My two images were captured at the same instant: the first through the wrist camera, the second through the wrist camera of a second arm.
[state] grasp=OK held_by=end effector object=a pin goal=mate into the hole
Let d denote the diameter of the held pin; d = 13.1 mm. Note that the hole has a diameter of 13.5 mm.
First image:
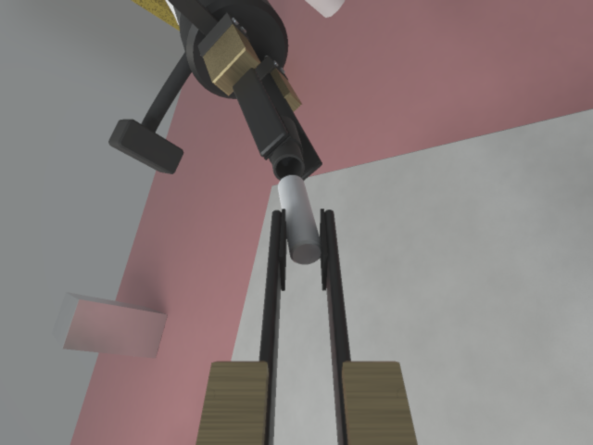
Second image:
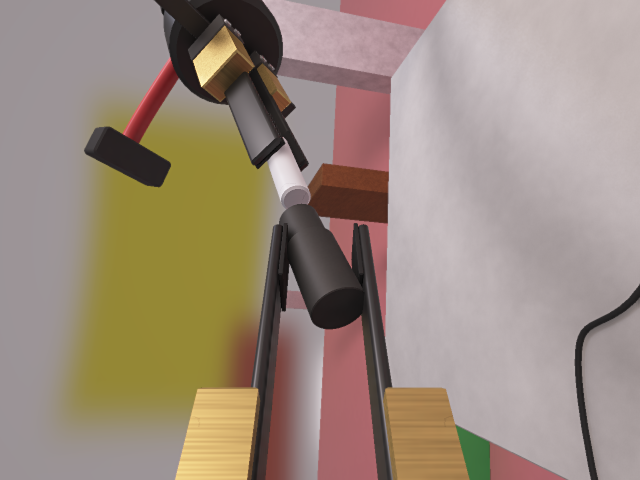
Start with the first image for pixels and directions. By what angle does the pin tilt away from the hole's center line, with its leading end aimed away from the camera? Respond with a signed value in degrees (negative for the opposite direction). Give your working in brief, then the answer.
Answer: If it were straight, the pin would be seen about 31° from end-on
It's seen about 33° from end-on
Its rear end leans 33 - 31 = 2° away from the camera, so its leading end points toward the camera
=> -2
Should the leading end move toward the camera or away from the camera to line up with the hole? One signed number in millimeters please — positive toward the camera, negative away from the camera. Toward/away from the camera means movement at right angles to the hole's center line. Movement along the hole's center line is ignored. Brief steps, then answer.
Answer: The first image: leading end at [291, 185], hole at [289, 169]
The second image: leading end at [296, 199], hole at [298, 220]
Let g be the gap along the axis, d the offset away from the first image's camera, and s the offset to the right in the first image
s ≈ -0.8 mm
In the first image it looks 8.0 mm out along the axis: 0.47 g + 0.88 d = 8.0
In the second image it looks 8.1 mm out along the axis: 0.63 g + 0.18 d - 0.76 s = 8.1
Solving: g = 11.0 mm, d = 3.2 mm
=> 3.2
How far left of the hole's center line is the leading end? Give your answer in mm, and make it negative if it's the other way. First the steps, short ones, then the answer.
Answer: Leading end at [291, 185], hole at [289, 169]
Gap along the axis ≈ 11.1 mm
Pushed straight in, it lands at [288, 174]
Its miss has a component of 1.5 px left
Scale that way ≈ 1.97 px/mm
Offset = 1.5 / 1.97 = 0.8 mm
=> 0.8
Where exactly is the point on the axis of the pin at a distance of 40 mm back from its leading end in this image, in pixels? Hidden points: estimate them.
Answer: [303, 238]
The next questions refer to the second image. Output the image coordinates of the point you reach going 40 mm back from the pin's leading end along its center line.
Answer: [278, 154]
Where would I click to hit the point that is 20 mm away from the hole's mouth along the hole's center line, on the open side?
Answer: [286, 194]
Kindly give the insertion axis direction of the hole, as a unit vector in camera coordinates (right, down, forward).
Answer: [0.30, 0.61, -0.73]
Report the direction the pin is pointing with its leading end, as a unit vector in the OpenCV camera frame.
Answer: [0.26, 0.63, -0.73]
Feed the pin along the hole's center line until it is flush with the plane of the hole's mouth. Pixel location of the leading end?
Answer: [303, 214]
